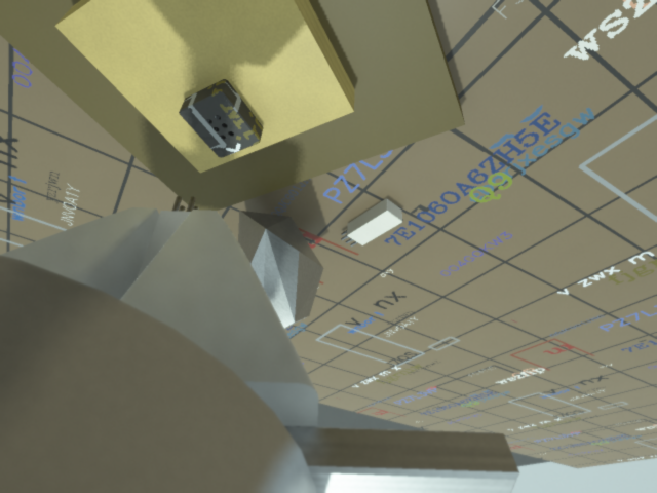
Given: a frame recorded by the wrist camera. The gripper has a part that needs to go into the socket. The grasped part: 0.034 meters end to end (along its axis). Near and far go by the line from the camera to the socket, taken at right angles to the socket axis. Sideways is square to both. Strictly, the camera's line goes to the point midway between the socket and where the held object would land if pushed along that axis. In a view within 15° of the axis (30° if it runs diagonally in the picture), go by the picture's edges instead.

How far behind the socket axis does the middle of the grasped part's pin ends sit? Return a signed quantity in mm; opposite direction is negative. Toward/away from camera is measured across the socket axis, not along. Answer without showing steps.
-7
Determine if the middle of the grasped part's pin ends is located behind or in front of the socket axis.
In front
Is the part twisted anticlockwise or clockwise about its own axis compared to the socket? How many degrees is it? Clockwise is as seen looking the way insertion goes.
Clockwise, 29.4°
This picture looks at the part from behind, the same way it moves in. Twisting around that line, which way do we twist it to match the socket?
Counterclockwise.
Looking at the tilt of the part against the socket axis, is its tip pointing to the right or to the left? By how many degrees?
Left, 1.6°
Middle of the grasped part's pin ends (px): (189, 207)
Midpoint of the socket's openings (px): (220, 128)
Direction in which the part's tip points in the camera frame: [0.02, -0.79, 0.62]
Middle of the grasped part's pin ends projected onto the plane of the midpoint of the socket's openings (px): (223, 109)
